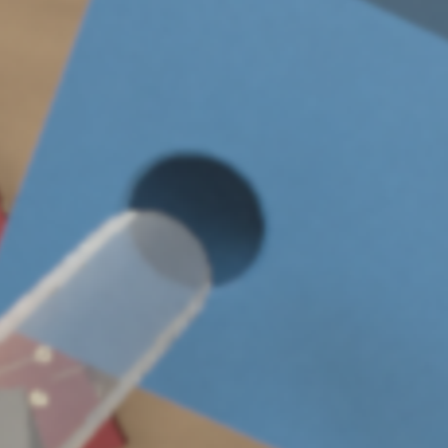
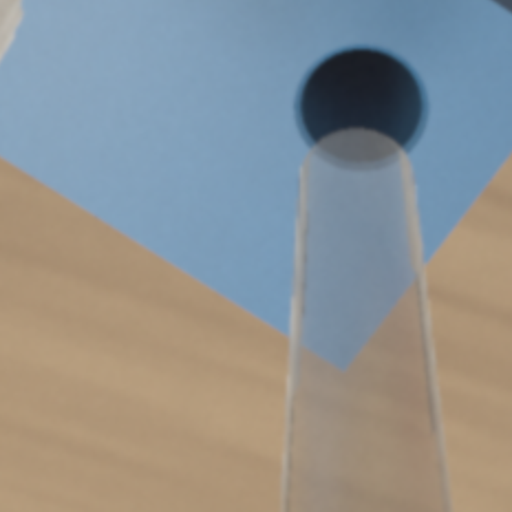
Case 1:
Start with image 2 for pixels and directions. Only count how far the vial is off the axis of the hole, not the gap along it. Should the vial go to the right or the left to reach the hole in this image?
The right

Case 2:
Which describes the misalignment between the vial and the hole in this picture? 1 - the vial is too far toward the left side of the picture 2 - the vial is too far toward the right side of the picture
1

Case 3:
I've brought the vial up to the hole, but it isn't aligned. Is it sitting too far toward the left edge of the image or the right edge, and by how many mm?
The left edge, 0.6 mm
